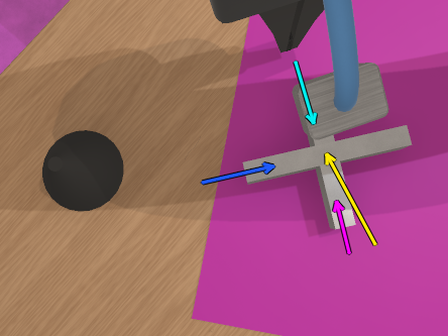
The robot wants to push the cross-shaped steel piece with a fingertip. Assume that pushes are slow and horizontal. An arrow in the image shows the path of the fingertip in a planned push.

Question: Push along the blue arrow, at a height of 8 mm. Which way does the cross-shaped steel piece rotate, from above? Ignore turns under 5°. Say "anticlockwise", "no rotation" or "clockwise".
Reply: no rotation
